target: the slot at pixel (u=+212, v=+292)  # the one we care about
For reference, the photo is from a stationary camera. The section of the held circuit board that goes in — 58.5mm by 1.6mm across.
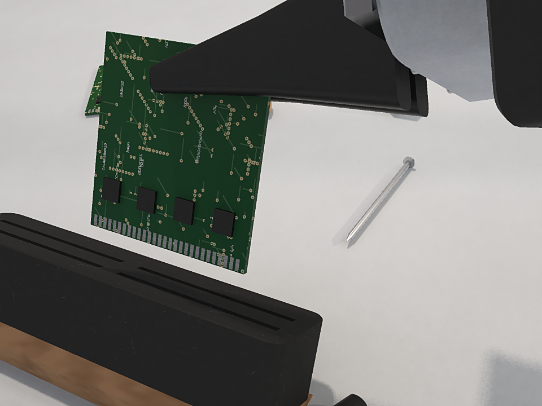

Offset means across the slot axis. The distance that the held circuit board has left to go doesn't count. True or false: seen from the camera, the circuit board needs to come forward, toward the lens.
False

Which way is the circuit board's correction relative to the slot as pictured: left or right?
Right

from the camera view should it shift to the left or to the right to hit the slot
to the right

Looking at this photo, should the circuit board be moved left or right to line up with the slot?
It should be moved right.

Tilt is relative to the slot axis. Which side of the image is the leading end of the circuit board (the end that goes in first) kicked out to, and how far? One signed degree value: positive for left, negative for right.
-2°

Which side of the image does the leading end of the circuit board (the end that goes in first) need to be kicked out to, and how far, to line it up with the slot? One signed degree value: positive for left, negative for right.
2°

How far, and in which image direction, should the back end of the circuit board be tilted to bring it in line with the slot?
2° to the right

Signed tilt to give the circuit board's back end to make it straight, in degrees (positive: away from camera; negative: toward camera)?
+3°

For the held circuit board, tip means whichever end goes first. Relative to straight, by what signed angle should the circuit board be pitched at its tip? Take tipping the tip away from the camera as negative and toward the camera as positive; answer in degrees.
+3°
